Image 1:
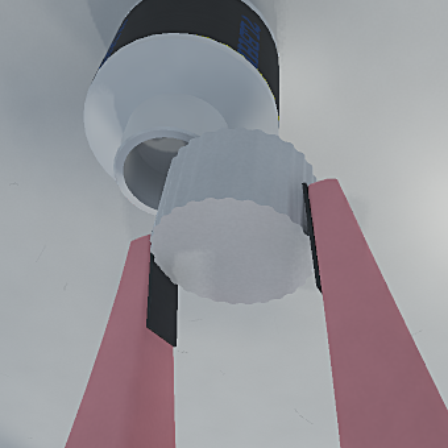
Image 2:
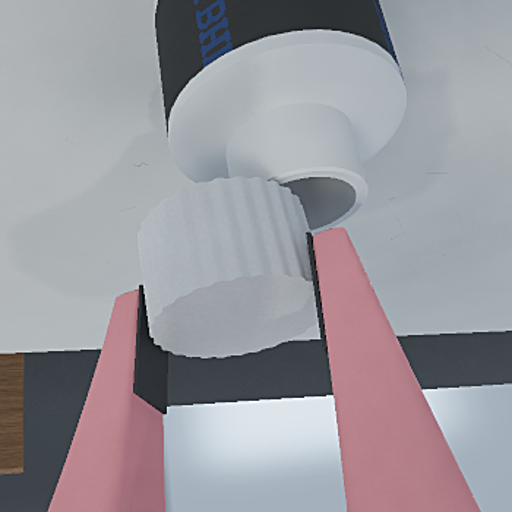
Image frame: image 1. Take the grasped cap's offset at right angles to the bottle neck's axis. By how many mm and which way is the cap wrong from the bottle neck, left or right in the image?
16.0 mm right

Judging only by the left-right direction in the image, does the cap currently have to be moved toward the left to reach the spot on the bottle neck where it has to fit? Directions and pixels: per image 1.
Yes

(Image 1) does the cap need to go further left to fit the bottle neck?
yes

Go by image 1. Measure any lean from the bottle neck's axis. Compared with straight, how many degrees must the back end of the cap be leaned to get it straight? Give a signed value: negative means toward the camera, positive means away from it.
-6°

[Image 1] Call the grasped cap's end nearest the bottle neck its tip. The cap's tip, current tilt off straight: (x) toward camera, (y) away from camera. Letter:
x

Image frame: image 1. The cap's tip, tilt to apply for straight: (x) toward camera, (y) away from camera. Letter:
y

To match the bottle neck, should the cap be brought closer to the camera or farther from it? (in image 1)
Farther

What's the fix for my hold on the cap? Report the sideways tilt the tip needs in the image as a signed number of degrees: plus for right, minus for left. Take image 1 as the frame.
-2°

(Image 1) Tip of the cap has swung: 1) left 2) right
2

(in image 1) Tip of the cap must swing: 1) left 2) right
1
